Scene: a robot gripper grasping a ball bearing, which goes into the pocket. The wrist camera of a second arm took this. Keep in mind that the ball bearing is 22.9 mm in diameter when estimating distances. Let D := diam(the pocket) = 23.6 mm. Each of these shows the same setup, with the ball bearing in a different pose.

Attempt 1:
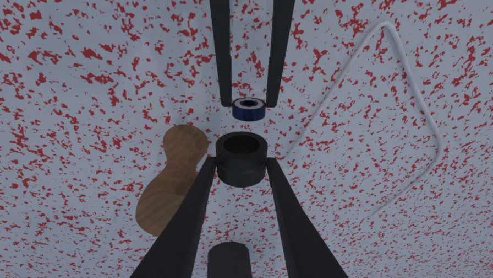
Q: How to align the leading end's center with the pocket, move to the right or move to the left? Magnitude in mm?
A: 4.2 mm left

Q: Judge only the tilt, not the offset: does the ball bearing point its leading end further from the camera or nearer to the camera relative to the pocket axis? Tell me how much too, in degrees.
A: 0 degrees

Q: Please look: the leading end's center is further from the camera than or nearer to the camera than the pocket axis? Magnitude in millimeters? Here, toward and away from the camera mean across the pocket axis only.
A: 17.5 mm further
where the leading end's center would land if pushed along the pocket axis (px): (248,131)

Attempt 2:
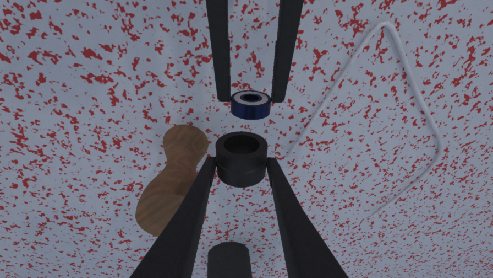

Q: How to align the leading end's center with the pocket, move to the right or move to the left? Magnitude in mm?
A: 4.9 mm left

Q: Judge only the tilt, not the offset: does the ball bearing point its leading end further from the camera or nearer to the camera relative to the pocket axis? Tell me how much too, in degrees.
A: 2 degrees further

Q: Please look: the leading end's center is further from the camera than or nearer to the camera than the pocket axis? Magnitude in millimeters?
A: 4.3 mm nearer
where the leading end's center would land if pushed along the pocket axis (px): (249,147)
